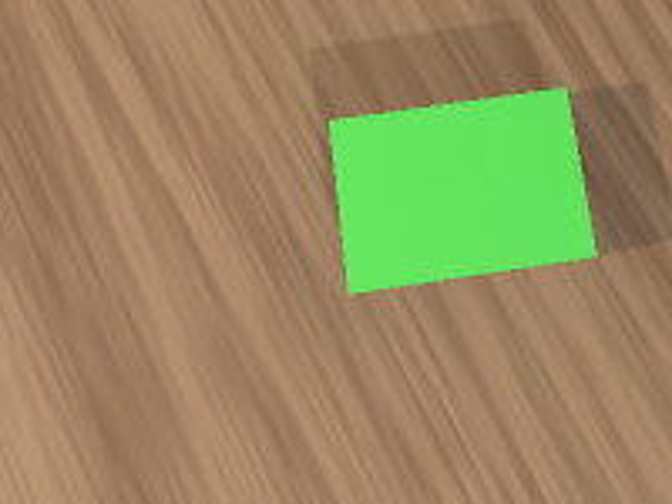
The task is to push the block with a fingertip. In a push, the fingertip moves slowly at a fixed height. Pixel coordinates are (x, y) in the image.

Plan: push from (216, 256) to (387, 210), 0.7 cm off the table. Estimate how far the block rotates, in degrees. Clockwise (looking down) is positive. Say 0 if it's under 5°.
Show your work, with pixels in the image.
In the image, it goes mostly right.
The center of mass is at (460, 192).
The push's line passes through the center of mass.
Pushing right, through the center of mass, slides it with almost no turn.
Answer: 0
